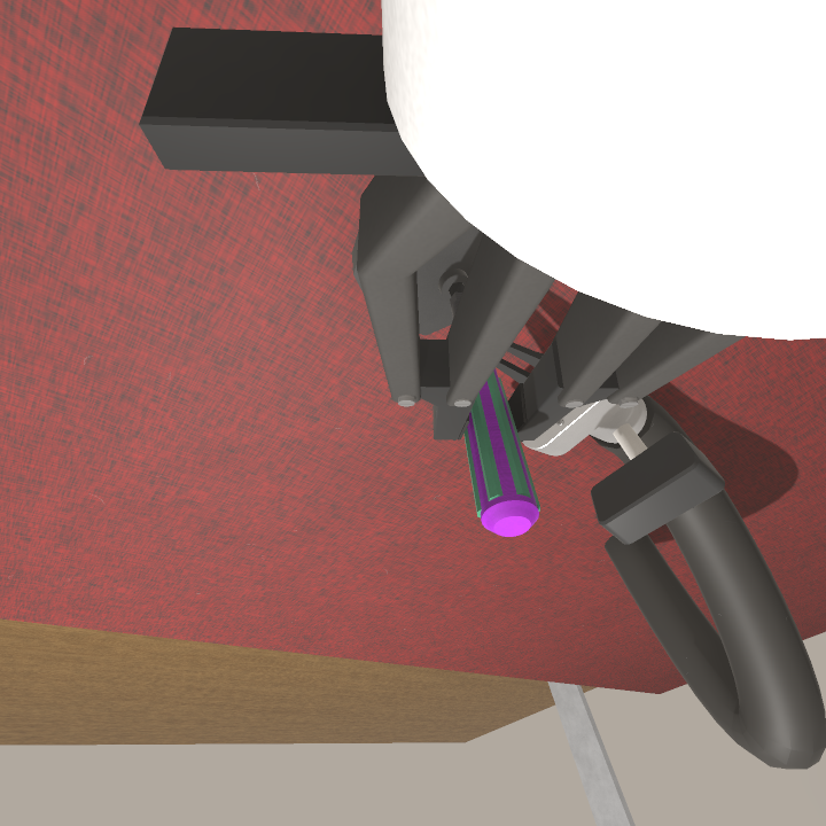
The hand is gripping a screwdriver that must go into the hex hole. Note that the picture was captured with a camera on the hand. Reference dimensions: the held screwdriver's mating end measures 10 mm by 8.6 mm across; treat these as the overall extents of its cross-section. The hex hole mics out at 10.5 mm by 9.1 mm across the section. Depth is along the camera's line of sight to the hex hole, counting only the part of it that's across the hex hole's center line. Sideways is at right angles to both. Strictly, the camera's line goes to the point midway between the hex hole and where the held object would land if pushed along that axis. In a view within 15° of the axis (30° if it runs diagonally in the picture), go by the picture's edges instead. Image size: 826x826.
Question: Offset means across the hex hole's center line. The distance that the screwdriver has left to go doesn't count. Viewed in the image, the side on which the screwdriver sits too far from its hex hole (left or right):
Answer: Left
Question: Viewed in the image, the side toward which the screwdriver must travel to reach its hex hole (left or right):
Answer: Right
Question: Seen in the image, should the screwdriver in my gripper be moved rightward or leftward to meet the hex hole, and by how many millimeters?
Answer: Rightward, 2 mm
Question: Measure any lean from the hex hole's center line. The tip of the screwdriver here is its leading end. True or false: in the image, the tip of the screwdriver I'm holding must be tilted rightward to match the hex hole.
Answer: False
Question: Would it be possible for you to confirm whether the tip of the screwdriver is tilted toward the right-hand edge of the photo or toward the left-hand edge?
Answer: It is tilted toward the right-hand edge.
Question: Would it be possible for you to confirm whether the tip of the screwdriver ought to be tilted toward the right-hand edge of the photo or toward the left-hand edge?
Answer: It ought to be tilted toward the left-hand edge.
